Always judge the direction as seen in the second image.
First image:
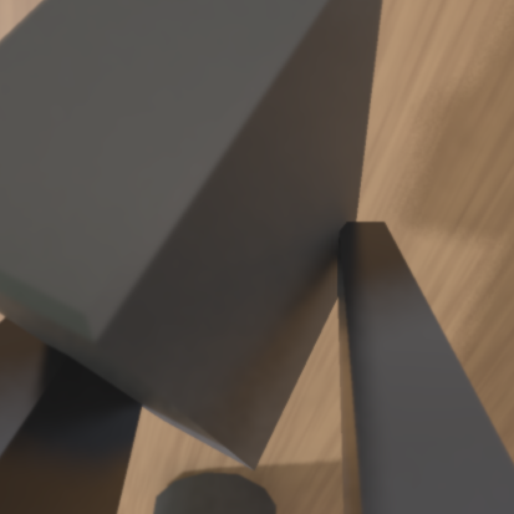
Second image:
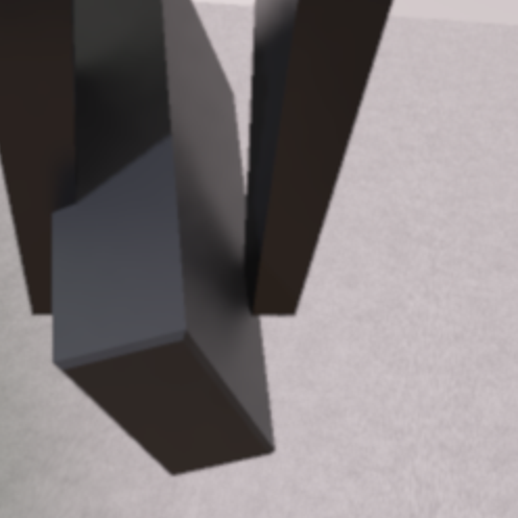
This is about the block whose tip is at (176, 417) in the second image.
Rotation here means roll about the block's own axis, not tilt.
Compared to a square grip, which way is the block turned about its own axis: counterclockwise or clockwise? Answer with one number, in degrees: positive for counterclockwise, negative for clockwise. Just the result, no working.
26
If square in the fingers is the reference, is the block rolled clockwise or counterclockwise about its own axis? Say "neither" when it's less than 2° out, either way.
Counterclockwise
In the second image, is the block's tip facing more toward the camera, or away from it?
Toward
